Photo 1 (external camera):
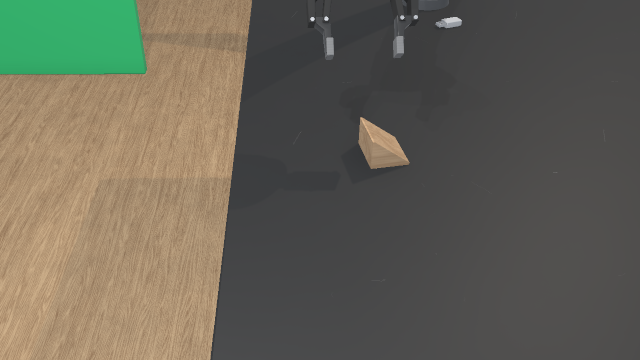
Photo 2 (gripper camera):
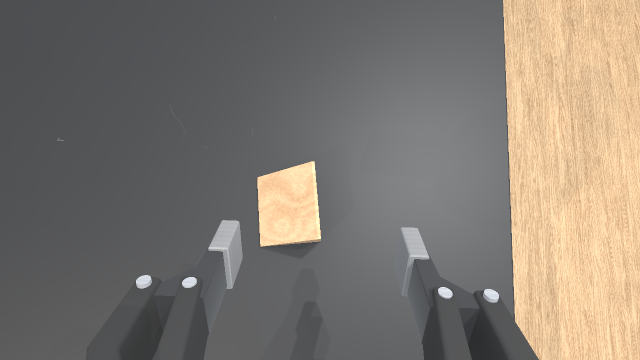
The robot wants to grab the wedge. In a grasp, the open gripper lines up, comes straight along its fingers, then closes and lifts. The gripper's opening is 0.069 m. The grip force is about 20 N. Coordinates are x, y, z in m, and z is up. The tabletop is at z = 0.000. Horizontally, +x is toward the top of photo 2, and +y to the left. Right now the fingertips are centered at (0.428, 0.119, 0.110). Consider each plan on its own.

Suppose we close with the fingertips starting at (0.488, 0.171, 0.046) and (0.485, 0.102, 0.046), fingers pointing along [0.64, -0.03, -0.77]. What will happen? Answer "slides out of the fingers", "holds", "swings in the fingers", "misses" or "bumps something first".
misses

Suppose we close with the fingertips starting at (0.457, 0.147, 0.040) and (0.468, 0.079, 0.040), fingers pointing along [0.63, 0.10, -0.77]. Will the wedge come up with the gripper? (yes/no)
no

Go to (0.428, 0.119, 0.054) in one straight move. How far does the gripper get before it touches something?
All the way
